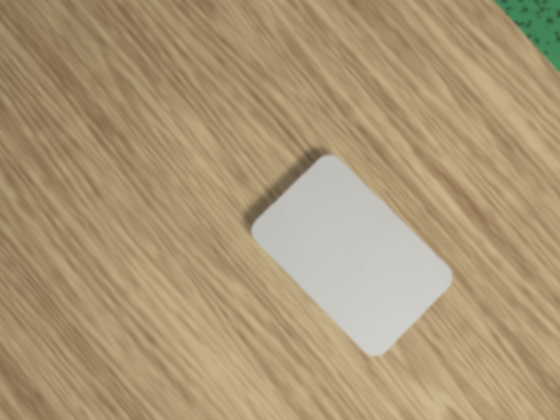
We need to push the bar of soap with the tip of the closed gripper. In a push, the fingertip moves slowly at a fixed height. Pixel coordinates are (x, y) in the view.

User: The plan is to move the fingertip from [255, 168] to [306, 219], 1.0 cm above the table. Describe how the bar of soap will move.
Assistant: It slides along with almost no turn.
